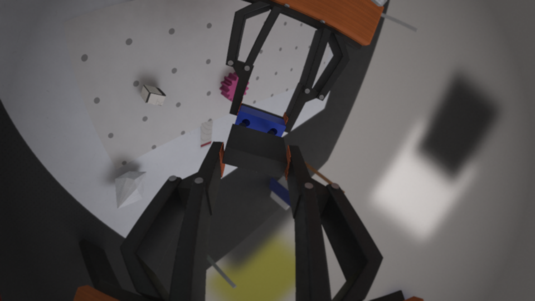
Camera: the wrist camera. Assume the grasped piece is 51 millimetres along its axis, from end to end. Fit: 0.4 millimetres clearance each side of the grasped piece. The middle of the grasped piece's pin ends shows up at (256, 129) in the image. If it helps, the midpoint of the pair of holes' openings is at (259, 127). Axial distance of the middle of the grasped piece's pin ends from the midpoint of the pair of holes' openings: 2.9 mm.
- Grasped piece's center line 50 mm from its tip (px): (254, 162)
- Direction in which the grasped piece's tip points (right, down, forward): [-0.03, -0.54, 0.84]
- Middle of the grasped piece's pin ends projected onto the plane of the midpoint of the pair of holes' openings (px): (256, 128)
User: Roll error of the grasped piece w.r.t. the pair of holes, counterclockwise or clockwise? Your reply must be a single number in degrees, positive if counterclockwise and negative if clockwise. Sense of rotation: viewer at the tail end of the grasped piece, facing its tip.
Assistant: 3
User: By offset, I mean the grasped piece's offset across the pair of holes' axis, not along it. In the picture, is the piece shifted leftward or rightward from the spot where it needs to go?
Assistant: It's shifted leftward.
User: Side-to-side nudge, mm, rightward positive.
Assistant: 2.8 mm
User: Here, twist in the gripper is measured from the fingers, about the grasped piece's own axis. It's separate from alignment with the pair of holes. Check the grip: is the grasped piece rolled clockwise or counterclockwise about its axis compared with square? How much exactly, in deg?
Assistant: Clockwise, 14°
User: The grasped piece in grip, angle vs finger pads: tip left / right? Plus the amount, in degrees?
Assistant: 0°
